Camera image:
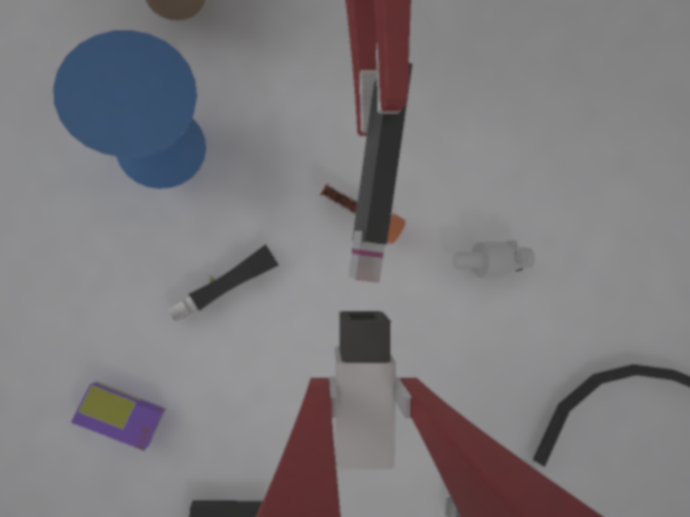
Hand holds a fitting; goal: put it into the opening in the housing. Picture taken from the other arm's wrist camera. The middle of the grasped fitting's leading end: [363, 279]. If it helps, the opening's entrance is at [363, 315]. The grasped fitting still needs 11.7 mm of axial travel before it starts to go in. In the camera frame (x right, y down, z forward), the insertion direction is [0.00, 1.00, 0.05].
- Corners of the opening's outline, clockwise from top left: [348, 312], [374, 312], [379, 319], [351, 319]
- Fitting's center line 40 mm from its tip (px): [382, 145]
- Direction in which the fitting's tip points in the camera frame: [-0.13, 0.99, 0.05]
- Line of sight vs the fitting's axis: 85.5 deg
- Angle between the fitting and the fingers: 9.5 deg
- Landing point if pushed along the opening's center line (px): [363, 318]
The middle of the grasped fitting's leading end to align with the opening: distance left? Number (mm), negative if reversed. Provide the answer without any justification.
-0.1
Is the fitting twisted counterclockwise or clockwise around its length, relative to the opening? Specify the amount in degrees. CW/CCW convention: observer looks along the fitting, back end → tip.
Counterclockwise, 8.3 deg
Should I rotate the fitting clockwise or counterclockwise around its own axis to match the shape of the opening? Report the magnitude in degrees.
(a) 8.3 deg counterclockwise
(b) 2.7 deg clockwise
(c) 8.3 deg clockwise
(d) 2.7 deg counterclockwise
c
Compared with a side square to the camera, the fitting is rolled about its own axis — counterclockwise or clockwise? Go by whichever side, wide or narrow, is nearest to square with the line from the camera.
Counterclockwise
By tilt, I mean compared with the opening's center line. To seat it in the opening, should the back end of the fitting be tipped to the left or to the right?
left
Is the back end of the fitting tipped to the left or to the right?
right
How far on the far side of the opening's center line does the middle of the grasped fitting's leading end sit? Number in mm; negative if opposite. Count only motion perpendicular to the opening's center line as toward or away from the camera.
-4.4
